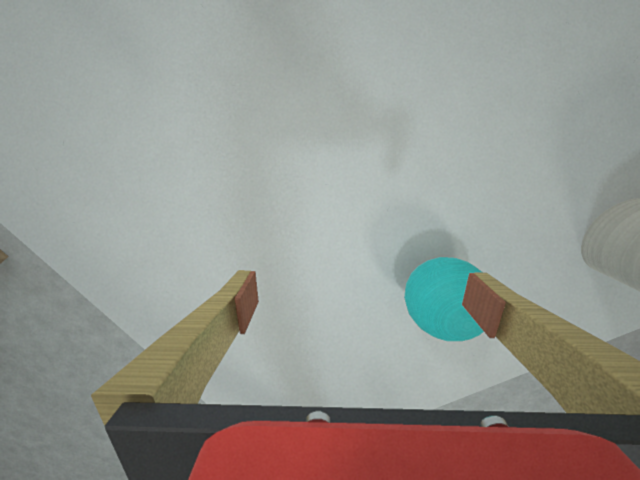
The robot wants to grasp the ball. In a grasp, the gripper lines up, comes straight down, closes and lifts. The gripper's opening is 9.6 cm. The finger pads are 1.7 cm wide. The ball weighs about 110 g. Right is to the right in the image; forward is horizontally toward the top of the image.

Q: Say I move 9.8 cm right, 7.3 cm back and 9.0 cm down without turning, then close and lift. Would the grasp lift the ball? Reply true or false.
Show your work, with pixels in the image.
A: Open fingertips: [400, 305] and [509, 306]
Their height above the table: 3.0 cm
Way in: clear.
The fingers overlap it by 3.9 cm from their tips.
Width at the pads: 6.8 cm
Once gripped, the pads press on it head-on.
Weight: about 110 g
Center of mass: [447, 297], 1.1 cm horizontally from the middle of where it's gripped
The pads can hold that.
Answer: true
